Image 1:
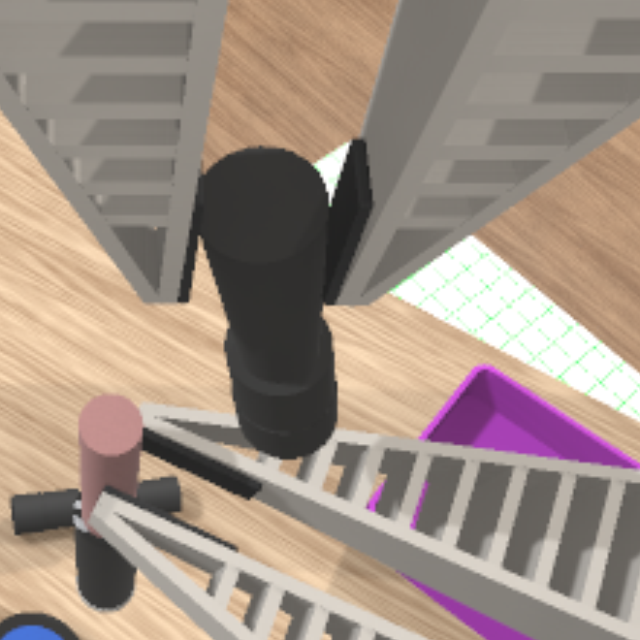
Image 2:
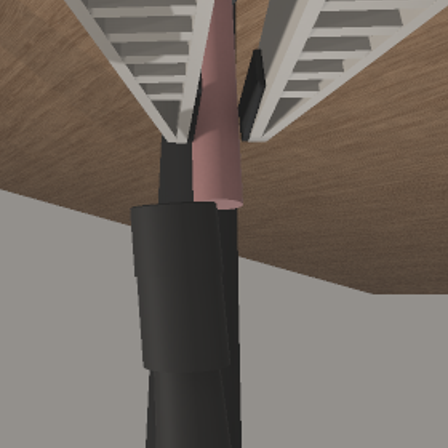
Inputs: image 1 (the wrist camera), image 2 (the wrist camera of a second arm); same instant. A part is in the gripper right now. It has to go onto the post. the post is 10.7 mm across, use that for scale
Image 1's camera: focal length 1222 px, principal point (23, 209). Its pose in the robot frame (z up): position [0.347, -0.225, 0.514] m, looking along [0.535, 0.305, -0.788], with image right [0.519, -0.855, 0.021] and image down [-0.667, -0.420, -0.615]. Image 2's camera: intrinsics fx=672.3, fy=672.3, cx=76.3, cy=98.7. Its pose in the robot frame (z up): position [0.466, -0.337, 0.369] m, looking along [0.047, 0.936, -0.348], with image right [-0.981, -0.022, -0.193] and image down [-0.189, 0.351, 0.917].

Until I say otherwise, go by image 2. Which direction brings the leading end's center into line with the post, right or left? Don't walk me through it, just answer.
Right
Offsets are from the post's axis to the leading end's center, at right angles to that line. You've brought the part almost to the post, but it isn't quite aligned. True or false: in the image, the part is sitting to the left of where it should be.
True
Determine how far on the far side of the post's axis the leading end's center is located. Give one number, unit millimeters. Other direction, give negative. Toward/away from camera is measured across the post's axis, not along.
-26.6
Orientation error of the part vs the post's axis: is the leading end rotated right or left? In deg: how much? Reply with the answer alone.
Left, 4 deg
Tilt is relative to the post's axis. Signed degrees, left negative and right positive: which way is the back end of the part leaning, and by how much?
+4°
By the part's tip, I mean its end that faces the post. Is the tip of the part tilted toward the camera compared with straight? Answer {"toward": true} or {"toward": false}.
{"toward": true}
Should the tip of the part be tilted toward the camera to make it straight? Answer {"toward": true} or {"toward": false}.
{"toward": false}
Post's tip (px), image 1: (110, 424)
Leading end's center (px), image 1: (286, 412)
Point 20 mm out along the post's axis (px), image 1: (112, 378)
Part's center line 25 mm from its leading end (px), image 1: (279, 352)
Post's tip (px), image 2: (218, 204)
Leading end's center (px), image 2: (172, 204)
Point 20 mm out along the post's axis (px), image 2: (221, 298)
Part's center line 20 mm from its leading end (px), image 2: (182, 318)
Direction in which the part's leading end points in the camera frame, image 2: [-0.05, -0.97, 0.22]
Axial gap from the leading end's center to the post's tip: 5.9 mm
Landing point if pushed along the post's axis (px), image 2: (172, 173)
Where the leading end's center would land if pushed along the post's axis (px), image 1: (282, 425)
